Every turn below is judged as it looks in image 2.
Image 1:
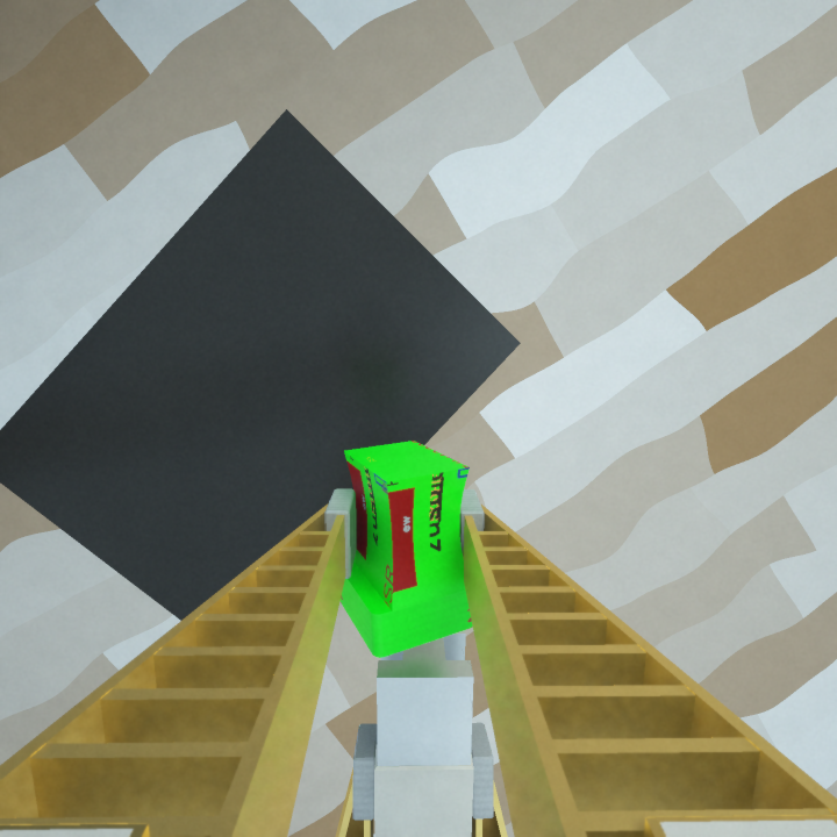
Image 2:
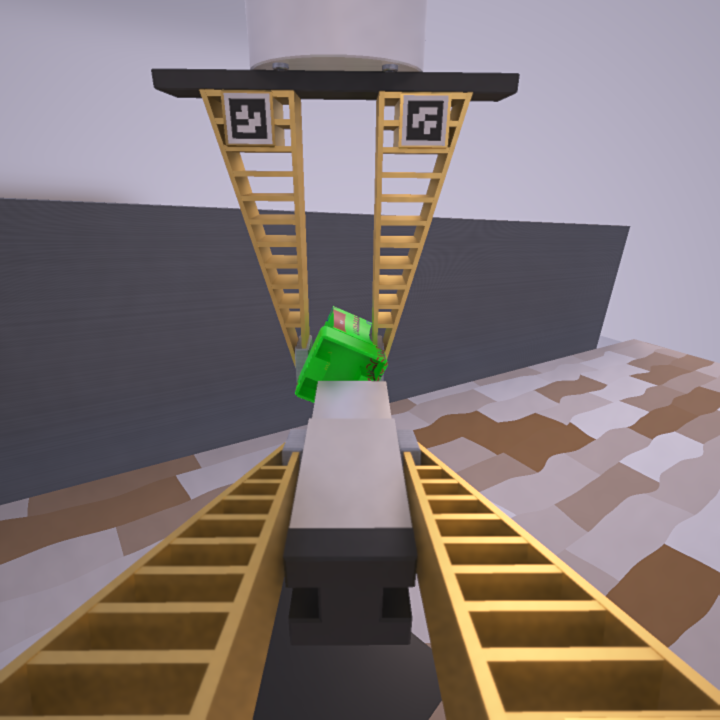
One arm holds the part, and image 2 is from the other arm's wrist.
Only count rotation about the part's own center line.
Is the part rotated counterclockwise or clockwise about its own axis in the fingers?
clockwise
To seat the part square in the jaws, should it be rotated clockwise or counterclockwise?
counterclockwise
